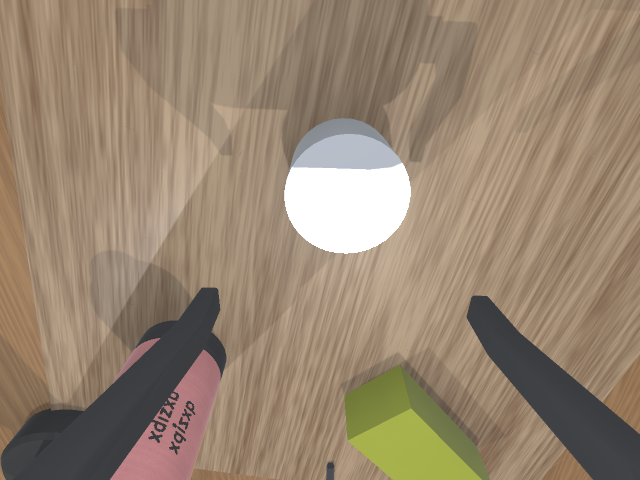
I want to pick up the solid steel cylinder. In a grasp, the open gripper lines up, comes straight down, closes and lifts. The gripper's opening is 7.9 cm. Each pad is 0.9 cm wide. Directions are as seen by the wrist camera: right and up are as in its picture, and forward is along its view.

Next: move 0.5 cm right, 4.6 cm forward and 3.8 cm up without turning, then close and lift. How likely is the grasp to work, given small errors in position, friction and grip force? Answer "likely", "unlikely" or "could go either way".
likely
